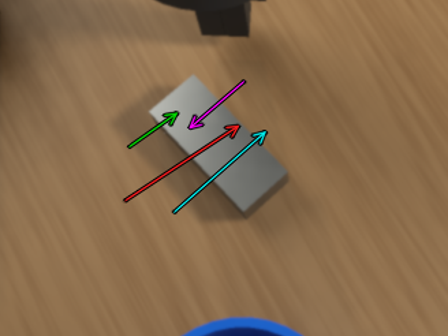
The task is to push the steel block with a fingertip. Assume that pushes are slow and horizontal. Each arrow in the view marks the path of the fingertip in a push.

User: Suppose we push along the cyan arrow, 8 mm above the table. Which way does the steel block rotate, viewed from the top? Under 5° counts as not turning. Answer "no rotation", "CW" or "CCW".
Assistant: CCW
